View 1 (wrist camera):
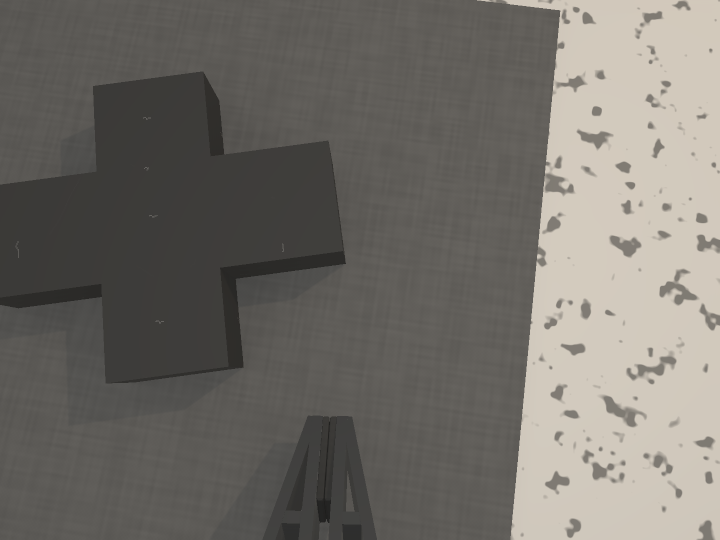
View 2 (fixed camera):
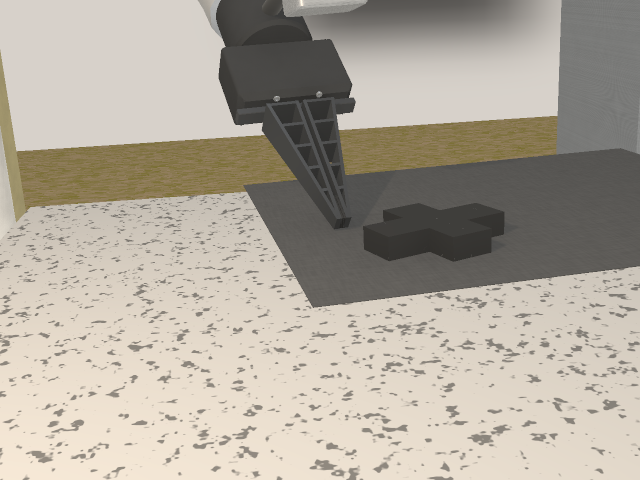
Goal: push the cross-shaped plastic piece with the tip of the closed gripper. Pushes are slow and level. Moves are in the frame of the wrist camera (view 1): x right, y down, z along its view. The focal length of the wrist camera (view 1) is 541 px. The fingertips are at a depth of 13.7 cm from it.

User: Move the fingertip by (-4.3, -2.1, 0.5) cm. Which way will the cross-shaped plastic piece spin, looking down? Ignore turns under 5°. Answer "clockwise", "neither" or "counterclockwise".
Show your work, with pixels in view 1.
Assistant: The push goes from (330, 429) to (167, 344).
In view 1, it goes mostly left.
The center of mass is at (168, 227).
The push's line passes below the center of mass.
Pushing left, below the center of mass, turns it clockwise.
Answer: clockwise

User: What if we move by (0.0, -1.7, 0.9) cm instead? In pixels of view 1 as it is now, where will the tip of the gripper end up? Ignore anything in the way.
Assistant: (332, 356)

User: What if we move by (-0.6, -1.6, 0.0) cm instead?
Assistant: (308, 367)
